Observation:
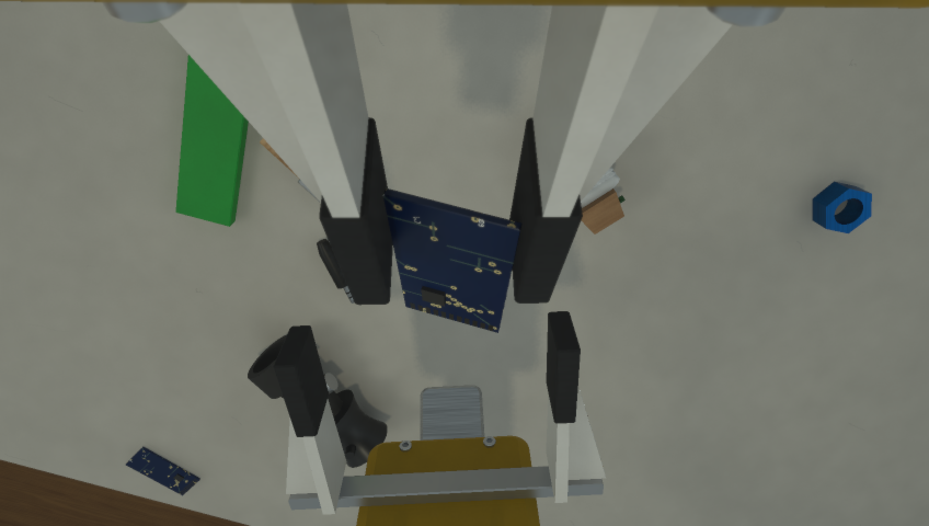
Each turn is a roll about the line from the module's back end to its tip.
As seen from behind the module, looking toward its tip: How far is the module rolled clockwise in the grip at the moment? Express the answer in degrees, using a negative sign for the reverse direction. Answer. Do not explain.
+17
